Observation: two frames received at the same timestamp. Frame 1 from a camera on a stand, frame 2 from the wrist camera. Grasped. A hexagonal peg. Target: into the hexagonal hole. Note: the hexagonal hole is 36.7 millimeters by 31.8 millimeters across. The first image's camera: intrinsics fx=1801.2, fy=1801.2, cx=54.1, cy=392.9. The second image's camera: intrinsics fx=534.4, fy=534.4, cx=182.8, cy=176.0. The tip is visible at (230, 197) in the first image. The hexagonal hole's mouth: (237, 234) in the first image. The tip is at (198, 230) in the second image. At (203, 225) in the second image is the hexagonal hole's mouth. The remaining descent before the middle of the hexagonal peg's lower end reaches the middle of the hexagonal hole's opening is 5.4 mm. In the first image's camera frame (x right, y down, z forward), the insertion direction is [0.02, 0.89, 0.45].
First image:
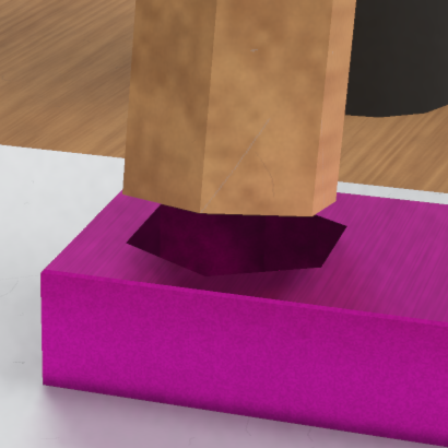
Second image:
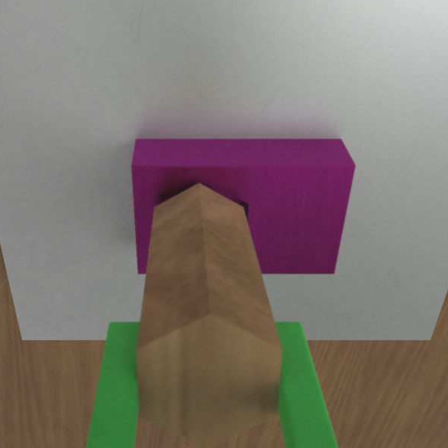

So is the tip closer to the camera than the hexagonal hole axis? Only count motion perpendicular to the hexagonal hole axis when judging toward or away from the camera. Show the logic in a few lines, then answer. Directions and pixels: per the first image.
The first image: tip at (230, 197), hexagonal hole at (237, 234)
The second image: tip at (198, 230), hexagonal hole at (203, 225)
Let g be the gap along the axis, d the offset away from the first image's camera, and s the offset to the right in the first image
s ≈ -1.4 mm
In the first image it looks 5.8 mm out along the axis: 0.93 g + 0.37 d = 5.8
In the second image it looks 1.8 mm out along the axis: 0.6 g - 0.78 d - 0.16 s = 1.8
Solving: g = 5.4 mm, d = 2.1 mm
Answer: no
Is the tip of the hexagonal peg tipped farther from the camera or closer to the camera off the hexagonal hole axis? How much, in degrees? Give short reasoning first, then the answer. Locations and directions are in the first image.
If it were straight, the hexagonal peg would be seen about 70° from end-on
It's seen about 81° from end-on
Its back end leans 81 - 70 = 11° farther from the camera, so its tip points closer to the camera
Answer: closer, 11°
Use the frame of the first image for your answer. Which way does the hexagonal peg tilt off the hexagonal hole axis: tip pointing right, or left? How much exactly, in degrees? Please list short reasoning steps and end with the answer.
Tip at (230, 197)
20 mm back along its center line: (240, 72)
If it were straight, that would be at (233, 76)
The difference has a component of 7.0 px right
At about 6.41 px/mm, that's 7.0 / 6.41 = 1.1 mm
Its back end leans asin(1.1 / 20) = 3° that way, so its tip points left
Answer: left, 3°
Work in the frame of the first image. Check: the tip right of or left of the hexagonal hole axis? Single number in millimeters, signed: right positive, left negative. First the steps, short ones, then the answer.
Tip at (230, 197), hexagonal hole at (237, 234)
Gap along the axis ≈ 5.4 mm
Pushed straight in, it lands at (229, 229)
Its miss has a component of 8.4 px left
Scale that way ≈ 6.22 px/mm
Offset = 8.4 / 6.22 = 1.4 mm
Answer: -1.4
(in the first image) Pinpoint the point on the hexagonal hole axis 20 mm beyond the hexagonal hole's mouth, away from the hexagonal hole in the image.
(241, 114)
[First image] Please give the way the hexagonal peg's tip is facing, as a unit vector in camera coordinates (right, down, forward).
[-0.06, 0.96, 0.27]
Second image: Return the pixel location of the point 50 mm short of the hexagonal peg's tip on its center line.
(203, 312)
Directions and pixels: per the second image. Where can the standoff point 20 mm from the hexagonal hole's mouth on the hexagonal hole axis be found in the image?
(205, 261)
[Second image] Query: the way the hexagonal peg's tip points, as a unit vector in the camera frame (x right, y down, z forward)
[0.00, -0.34, 0.94]
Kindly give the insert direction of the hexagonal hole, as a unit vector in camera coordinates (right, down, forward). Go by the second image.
[0.00, -0.52, 0.85]
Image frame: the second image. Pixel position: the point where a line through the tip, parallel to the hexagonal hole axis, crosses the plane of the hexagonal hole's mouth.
(198, 221)
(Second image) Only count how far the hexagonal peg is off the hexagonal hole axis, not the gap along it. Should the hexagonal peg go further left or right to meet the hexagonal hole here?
right
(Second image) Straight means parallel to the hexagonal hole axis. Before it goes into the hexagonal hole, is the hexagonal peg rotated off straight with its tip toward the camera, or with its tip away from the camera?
It's rotated with its tip away from the camera.
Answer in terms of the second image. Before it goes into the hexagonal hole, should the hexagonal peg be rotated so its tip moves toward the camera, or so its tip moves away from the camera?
It should be rotated so its tip moves toward the camera.
